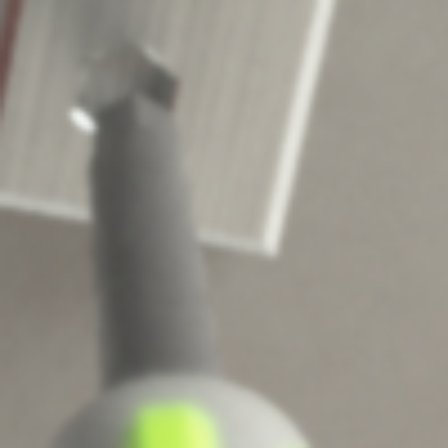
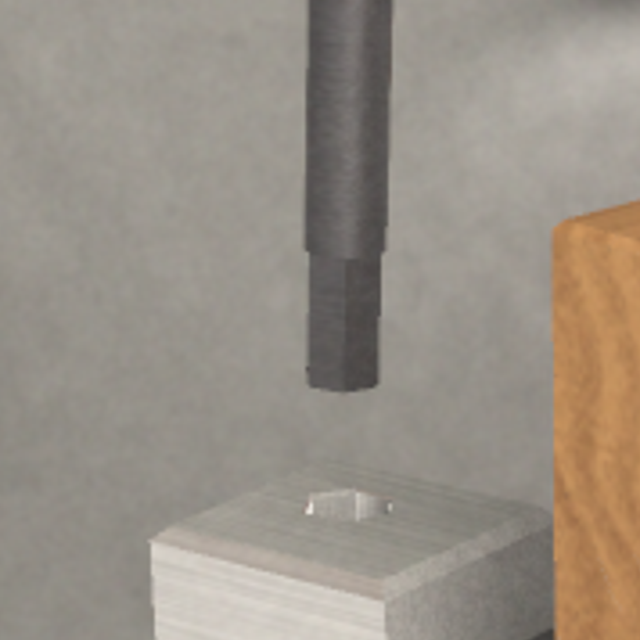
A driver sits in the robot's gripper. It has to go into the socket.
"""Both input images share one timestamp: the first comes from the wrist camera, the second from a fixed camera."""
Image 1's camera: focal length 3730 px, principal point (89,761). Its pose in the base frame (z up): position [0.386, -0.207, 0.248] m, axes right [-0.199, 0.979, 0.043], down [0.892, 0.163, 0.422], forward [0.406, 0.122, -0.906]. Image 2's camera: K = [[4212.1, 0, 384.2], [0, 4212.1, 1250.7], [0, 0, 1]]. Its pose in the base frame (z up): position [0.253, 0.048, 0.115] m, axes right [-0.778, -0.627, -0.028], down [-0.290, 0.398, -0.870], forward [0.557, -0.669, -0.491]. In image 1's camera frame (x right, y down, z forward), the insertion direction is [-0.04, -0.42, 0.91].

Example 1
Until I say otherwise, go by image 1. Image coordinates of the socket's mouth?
(126,95)
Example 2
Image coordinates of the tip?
(133,136)
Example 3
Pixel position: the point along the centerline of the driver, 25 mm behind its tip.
(144,235)
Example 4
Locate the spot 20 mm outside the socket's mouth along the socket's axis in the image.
(143,181)
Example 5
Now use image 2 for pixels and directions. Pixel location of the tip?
(342,382)
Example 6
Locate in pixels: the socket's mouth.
(348,504)
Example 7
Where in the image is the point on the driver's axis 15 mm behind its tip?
(346,178)
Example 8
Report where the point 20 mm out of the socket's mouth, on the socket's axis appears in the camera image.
(339,238)
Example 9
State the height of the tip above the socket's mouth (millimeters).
9.3
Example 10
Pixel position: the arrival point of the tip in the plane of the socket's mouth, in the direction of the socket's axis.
(346,504)
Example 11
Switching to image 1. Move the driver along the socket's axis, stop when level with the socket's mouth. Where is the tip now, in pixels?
(125,98)
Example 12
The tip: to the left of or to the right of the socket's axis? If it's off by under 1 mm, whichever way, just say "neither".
neither
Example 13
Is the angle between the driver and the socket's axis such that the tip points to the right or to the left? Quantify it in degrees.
1° right
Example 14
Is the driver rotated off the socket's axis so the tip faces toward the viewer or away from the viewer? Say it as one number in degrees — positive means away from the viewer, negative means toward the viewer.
3
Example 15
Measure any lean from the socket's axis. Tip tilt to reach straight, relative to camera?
3° toward the camera.
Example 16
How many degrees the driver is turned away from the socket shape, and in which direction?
11° counterclockwise
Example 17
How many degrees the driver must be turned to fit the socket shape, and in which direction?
11° clockwise
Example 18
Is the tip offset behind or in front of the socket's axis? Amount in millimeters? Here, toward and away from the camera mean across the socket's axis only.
0.2 mm behind
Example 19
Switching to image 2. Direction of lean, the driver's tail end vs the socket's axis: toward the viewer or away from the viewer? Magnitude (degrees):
0°
